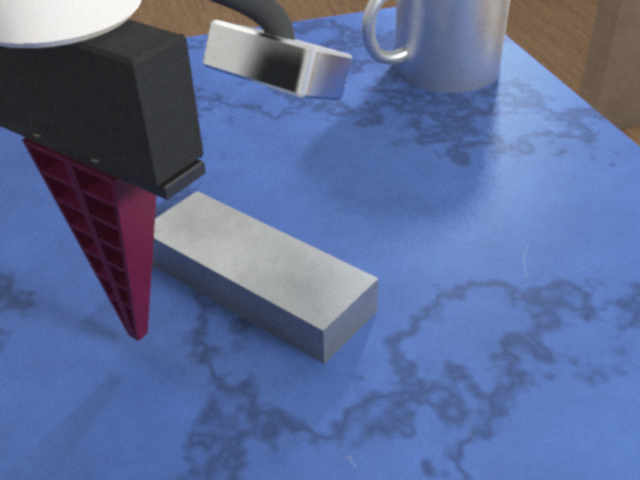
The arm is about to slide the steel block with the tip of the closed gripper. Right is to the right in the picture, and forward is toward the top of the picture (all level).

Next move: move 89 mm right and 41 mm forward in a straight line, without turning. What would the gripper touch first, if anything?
The steel block
